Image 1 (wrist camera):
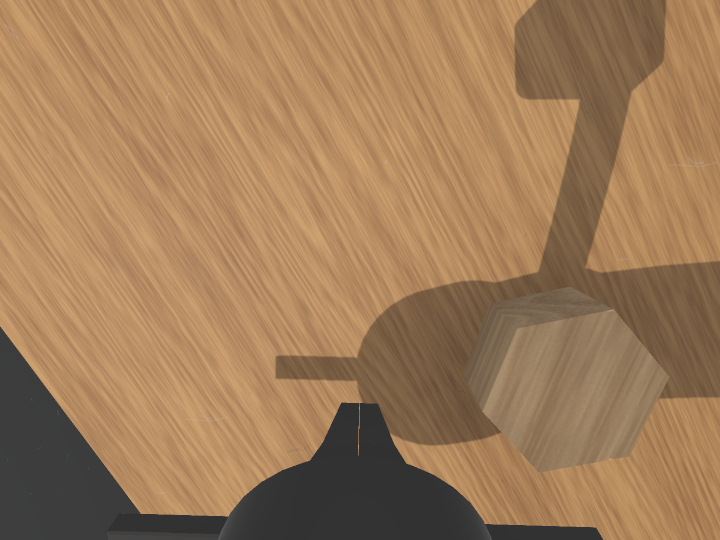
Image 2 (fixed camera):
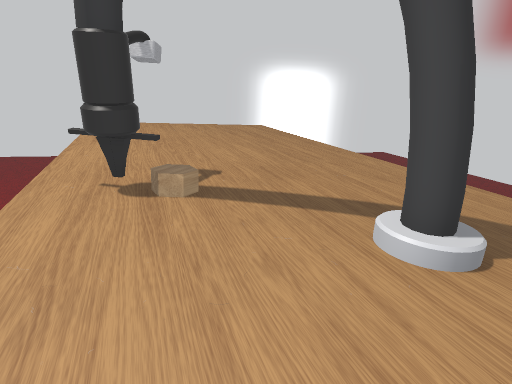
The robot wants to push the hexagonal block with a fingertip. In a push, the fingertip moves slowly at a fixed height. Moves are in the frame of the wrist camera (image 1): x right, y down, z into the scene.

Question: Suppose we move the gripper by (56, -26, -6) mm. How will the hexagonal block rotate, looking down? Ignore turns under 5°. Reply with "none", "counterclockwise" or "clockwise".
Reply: clockwise
